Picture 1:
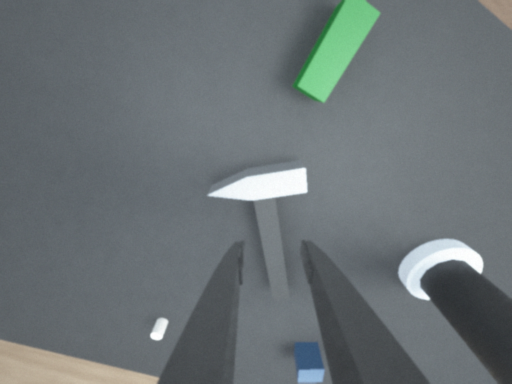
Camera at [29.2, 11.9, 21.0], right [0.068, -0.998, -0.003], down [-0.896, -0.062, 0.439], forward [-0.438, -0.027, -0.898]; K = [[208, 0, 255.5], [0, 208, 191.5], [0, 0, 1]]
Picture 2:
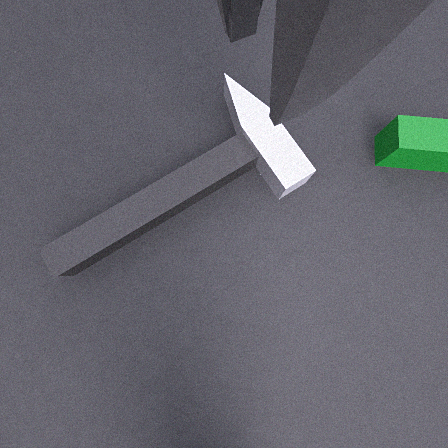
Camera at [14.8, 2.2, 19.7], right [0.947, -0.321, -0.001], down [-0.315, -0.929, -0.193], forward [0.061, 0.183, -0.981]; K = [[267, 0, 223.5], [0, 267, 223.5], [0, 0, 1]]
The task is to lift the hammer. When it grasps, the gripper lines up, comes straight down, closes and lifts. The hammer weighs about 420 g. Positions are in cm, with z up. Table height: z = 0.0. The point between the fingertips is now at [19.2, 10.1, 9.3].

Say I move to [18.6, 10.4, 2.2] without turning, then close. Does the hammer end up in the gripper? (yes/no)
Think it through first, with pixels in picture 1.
Open fingertips: [244, 205] and [283, 204]
Their height above the table: 2.2 cm
Way in: clear.
Between the pads: nothing. They close 0.1 cm to the side of it.
Answer: no

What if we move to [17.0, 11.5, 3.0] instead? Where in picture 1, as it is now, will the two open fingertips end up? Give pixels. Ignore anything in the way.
[233, 222] and [271, 221]

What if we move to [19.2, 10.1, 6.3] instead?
[246, 223] and [293, 222]
